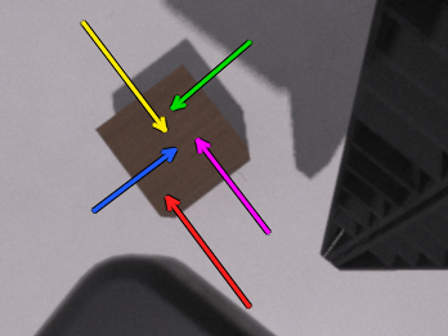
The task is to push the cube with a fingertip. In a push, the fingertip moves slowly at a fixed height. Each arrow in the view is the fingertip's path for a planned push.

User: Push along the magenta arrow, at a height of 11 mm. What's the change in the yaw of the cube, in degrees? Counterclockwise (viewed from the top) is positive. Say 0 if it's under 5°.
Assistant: 49

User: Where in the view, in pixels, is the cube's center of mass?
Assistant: (178, 146)

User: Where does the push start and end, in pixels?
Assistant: From (268, 232) to (198, 140)
